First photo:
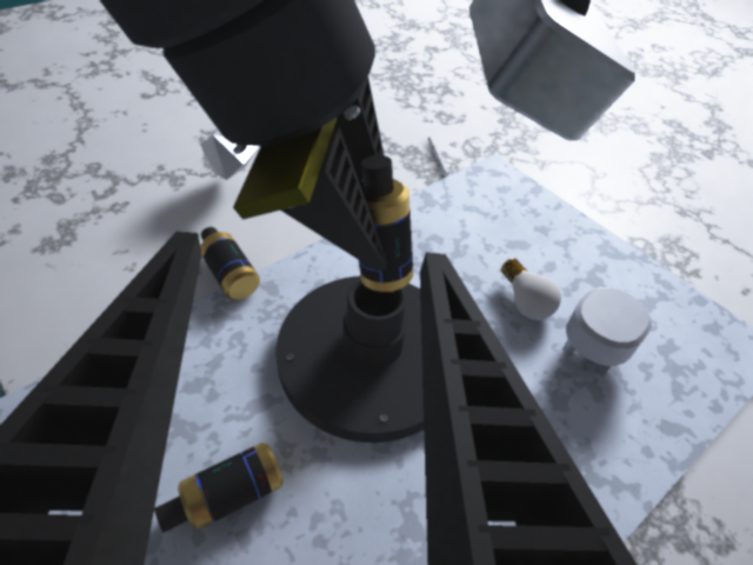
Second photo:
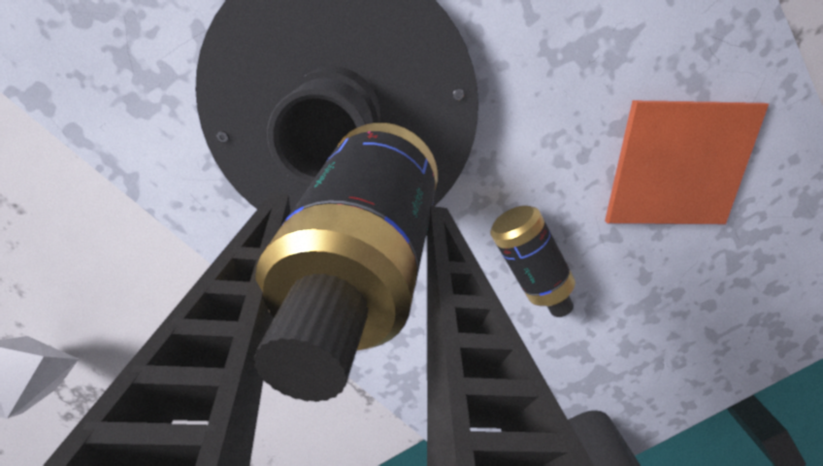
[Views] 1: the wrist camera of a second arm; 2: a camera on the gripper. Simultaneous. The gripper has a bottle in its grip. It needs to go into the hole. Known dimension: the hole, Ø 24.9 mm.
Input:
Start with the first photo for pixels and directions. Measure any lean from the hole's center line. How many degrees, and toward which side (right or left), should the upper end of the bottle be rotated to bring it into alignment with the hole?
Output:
9° to the right
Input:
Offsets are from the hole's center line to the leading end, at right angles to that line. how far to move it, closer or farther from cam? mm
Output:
farther, 21.4 mm
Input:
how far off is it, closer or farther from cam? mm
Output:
closer, 21.4 mm
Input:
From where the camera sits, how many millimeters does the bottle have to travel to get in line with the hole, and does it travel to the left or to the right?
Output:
4.1 mm, to the left
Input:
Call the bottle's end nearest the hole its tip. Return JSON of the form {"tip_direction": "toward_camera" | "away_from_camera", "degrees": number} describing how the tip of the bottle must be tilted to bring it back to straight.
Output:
{"tip_direction": "away_from_camera", "degrees": 10}
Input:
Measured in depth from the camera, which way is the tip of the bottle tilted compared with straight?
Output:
Toward the camera
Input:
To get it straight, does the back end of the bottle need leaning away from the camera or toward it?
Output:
Toward the camera
